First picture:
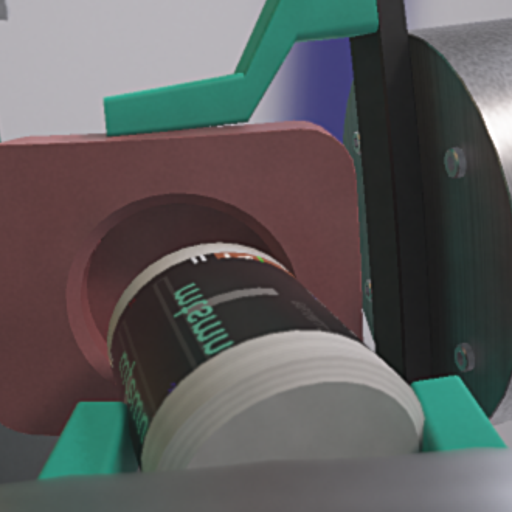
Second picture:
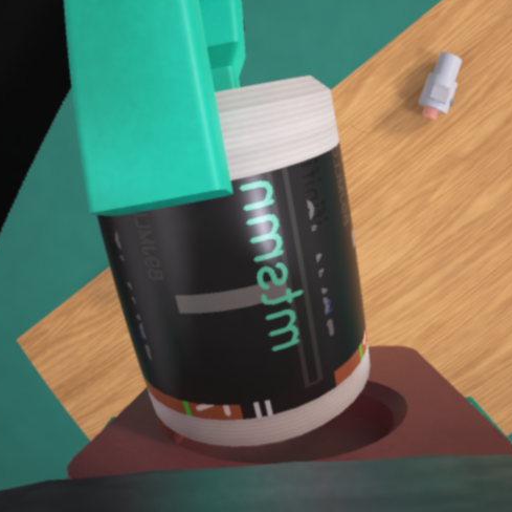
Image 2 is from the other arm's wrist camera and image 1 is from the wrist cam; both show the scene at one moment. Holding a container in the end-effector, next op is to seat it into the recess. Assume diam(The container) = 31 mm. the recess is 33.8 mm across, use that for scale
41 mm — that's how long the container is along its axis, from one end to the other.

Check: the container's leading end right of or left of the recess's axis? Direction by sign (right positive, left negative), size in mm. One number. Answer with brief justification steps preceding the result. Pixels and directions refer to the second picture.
Leading end at (261, 384), recess at (282, 409)
Gap along the axis ≈ 5.6 mm
Pushed straight in, it lands at (263, 419)
Its miss has a component of 19.1 px left
Scale that way ≈ 6.77 px/mm
Offset = 19.1 / 6.77 = 2.8 mm
So: -2.8

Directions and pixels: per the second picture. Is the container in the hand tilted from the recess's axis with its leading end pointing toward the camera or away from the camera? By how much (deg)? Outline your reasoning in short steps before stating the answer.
If it were straight, the container would be seen about 72° from end-on
It's seen about 56° from end-on
Its back end leans 72 - 56 = 16° toward the camera, so its leading end points away from the camera
So: Away, 16 degrees

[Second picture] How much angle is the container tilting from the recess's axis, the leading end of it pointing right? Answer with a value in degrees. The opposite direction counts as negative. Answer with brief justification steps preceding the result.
Leading end at (261, 384)
20 mm back along its center line: (234, 258)
If it were straight, that would be at (254, 248)
The difference has a component of 19.4 px left
At about 7.45 px/mm, that's 19.4 / 7.45 = 2.6 mm
Its back end leans asin(2.6 / 20) = 7° that way, so its leading end points right
So: 7

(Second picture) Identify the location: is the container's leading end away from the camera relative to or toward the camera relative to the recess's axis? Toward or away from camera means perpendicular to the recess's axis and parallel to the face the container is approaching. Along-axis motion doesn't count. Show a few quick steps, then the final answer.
The second picture: leading end at (261, 384), recess at (282, 409)
The first picture: leading end at (206, 332), recess at (181, 306)
Let g be the gap along the axis, d the offset away from the second picture's camera, and s the offset to the right in the second picture
s ≈ -2.8 mm
In the second picture it looks 3.8 mm out along the axis: 0.93 g + 0.36 d + 0.01 s = 3.8
In the first picture it looks 4.9 mm across the axis (right is positive): -0.91 d - 0.4 s = 4.9
Solving: g = 5.7 mm, d = -4.2 mm
So: Toward
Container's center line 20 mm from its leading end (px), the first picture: (245, 395)
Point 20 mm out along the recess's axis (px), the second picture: (276, 283)
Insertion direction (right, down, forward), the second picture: [0.05, 0.98, -0.20]
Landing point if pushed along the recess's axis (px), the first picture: (209, 320)

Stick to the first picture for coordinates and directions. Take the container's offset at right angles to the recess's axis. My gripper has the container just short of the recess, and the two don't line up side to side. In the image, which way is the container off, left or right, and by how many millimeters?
Right, 4.8 mm

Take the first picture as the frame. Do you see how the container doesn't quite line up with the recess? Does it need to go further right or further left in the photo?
It needs to go further left.
